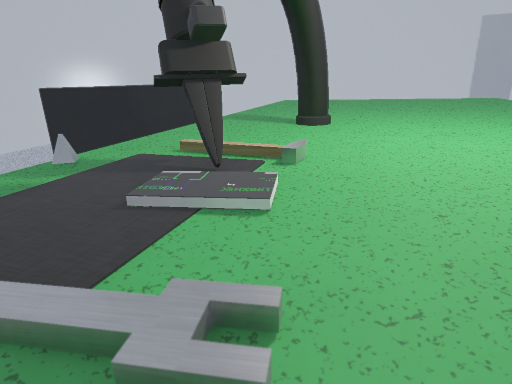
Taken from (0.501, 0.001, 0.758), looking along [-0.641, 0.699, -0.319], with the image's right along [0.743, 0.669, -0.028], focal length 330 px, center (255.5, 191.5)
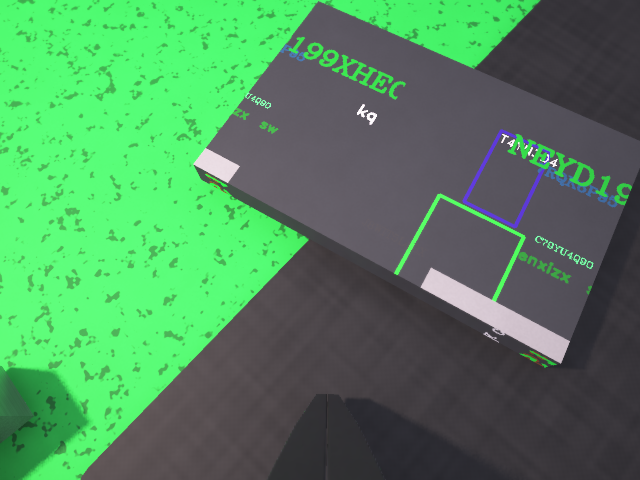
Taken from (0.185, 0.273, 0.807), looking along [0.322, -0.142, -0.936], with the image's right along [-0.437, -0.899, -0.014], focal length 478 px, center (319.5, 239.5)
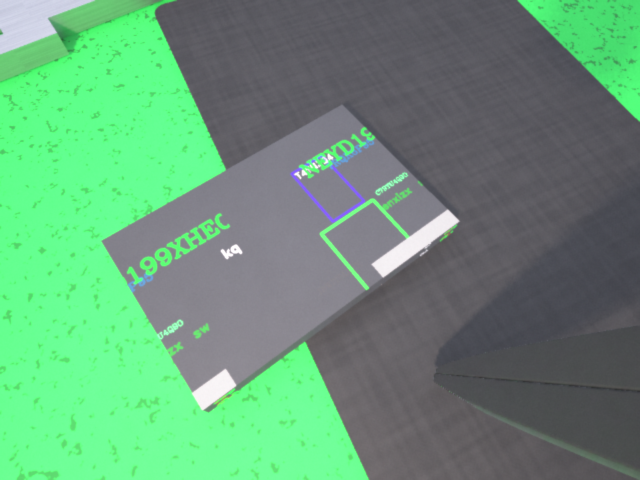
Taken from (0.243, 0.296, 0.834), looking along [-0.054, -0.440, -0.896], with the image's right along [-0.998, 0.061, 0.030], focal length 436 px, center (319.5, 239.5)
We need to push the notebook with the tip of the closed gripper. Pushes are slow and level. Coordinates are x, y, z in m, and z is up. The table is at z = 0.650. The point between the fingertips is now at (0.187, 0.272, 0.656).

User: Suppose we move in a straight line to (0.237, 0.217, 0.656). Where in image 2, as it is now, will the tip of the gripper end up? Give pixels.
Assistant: (405, 199)

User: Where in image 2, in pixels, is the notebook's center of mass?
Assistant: (418, 162)

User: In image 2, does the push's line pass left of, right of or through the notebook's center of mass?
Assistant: Through it

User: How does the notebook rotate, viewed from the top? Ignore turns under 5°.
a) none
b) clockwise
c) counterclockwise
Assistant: a

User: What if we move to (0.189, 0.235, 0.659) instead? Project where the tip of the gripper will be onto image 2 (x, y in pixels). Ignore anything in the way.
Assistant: (435, 348)
